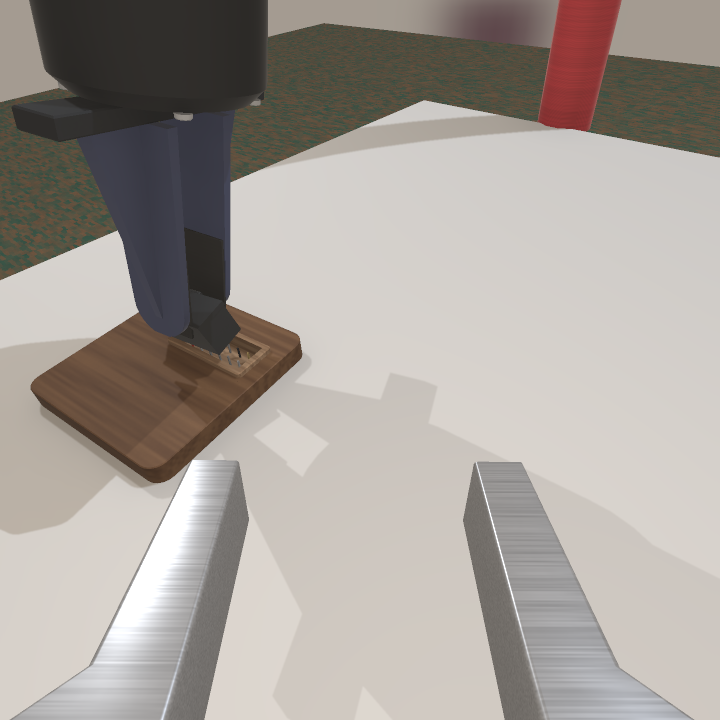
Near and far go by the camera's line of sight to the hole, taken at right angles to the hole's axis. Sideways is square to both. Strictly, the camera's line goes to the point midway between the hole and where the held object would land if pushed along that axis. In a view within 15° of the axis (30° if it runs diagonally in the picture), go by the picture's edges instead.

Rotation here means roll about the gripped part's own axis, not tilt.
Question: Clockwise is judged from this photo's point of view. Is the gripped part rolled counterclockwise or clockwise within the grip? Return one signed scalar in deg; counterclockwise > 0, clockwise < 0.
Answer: -13
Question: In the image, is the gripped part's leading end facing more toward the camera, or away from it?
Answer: away
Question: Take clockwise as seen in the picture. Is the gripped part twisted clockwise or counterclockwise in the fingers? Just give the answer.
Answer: clockwise
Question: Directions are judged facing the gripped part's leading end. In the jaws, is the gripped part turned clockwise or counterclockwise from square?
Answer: counterclockwise
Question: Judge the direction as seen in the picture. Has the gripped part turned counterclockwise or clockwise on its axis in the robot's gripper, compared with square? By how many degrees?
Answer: clockwise, 13 degrees
